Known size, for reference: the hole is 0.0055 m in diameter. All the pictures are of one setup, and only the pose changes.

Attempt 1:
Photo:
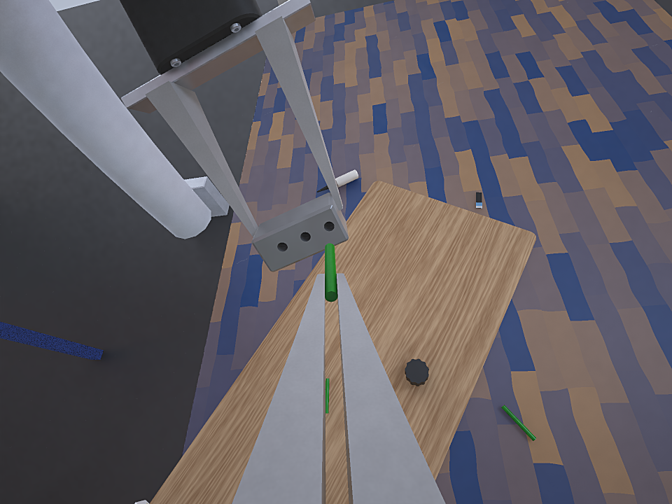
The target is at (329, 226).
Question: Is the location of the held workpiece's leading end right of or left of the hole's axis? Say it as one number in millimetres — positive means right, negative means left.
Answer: 0.0
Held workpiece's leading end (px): (329, 247)
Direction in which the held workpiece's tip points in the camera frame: [-0.04, -0.46, 0.89]
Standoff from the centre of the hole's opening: 24.8 mm

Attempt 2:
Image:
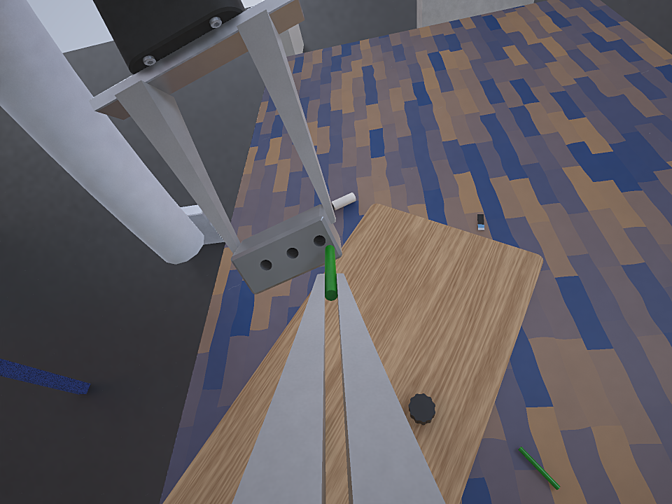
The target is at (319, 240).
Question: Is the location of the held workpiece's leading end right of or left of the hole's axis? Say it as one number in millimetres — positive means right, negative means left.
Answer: 4.7
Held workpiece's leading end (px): (329, 249)
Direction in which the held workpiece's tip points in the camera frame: [-0.04, -0.43, 0.90]
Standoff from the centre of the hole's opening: 1.9 mm

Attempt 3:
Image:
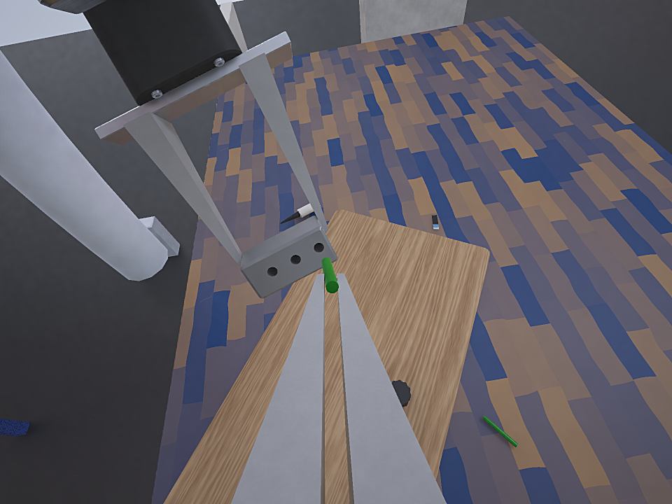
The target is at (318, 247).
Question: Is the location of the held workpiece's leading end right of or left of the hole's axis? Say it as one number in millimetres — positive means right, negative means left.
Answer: 0.8
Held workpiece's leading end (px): (326, 262)
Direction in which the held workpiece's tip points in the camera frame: [-0.09, -0.19, 0.98]
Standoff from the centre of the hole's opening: 23.9 mm

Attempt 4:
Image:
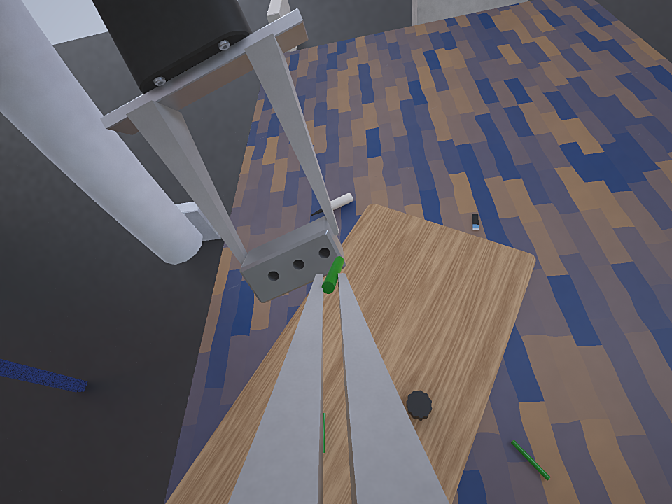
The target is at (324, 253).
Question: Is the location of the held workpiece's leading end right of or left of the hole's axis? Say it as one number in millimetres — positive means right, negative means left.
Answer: 6.7
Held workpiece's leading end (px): (339, 261)
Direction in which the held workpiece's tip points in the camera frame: [0.11, -0.21, 0.97]
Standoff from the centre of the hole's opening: 7.5 mm

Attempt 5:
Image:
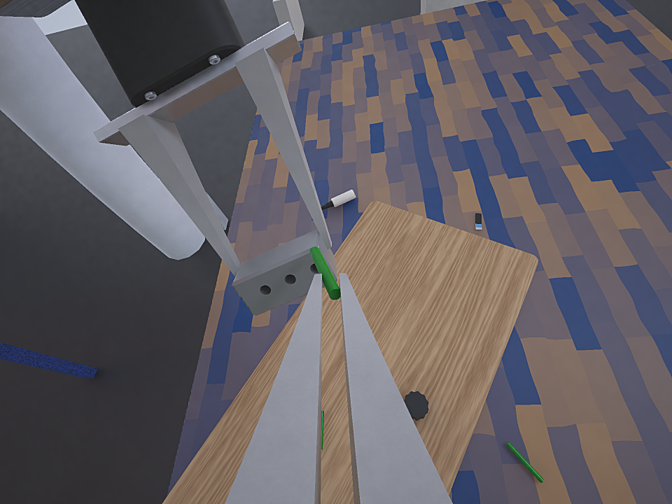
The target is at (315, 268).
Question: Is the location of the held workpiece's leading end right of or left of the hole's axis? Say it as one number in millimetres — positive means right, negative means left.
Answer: -1.0
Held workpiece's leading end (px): (314, 251)
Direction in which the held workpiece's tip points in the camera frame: [-0.26, -0.40, 0.88]
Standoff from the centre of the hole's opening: 4.5 mm

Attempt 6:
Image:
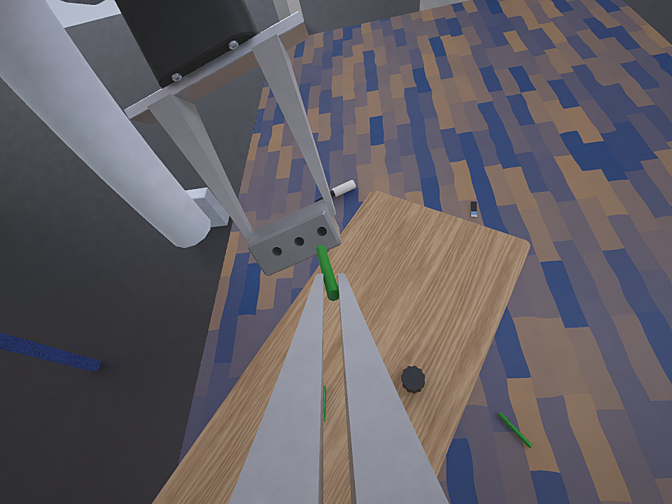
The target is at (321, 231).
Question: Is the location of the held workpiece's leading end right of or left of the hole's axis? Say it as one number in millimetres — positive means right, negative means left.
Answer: -0.2
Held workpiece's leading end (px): (321, 249)
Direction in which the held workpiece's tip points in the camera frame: [-0.17, -0.43, 0.89]
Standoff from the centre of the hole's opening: 30.0 mm

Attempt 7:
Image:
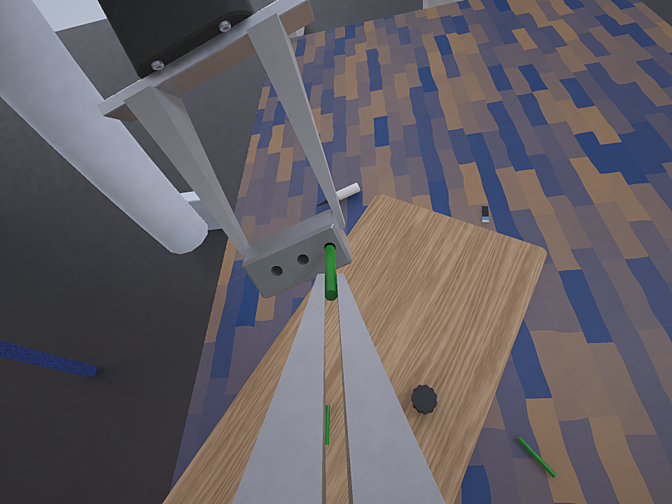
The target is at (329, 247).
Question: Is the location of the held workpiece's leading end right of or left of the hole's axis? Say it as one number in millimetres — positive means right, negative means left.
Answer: 0.0
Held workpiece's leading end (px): (329, 249)
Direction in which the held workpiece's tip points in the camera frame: [-0.04, -0.43, 0.90]
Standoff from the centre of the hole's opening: 1.8 mm

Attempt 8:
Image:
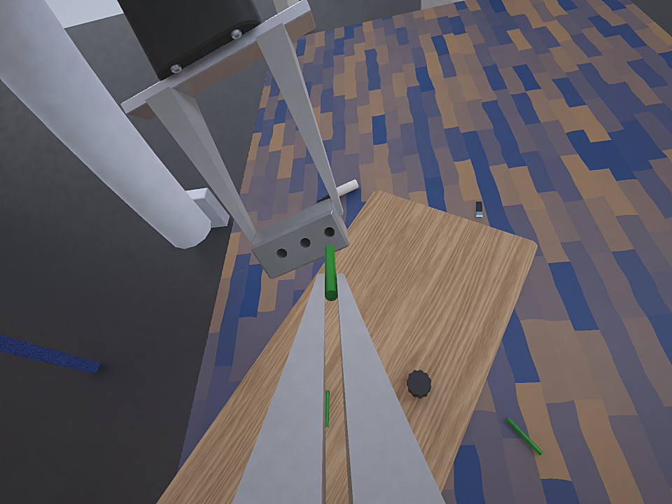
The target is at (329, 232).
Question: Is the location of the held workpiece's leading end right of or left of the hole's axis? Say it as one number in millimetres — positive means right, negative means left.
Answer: -0.2
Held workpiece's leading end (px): (329, 249)
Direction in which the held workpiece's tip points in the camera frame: [-0.04, -0.43, 0.90]
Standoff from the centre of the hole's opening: 20.9 mm
